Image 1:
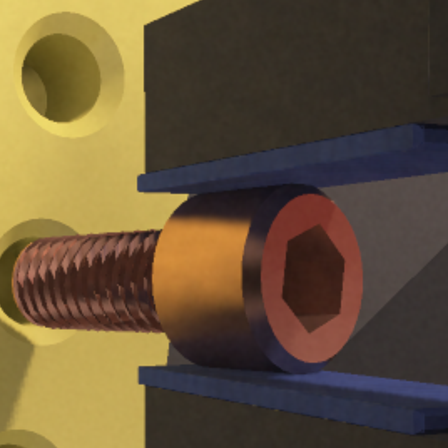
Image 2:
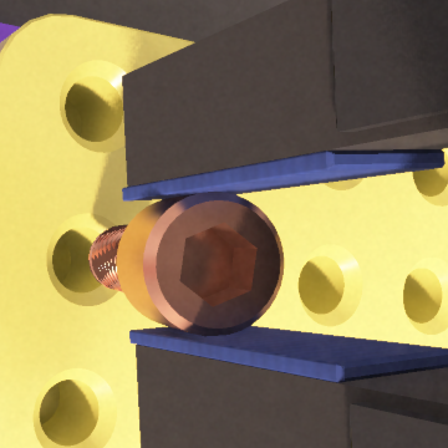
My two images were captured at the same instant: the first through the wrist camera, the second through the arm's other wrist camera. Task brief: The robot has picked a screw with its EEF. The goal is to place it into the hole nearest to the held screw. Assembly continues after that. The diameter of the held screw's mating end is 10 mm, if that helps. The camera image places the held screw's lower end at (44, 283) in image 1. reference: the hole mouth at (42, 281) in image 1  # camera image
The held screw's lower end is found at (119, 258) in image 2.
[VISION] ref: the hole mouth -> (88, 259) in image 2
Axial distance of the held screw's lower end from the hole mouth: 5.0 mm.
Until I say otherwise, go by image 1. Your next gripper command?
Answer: Tilt the screw's tail end 14 deg to the near side, pivoting on its tip. Shift the screw 2.4 mm to the far side. Then push it straight in.
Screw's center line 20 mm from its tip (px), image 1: (194, 280)
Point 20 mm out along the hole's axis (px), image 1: (144, 282)
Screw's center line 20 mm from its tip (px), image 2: (173, 261)
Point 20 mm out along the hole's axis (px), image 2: (167, 259)
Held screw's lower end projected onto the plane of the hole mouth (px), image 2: (102, 258)
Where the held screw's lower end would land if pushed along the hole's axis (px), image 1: (23, 282)
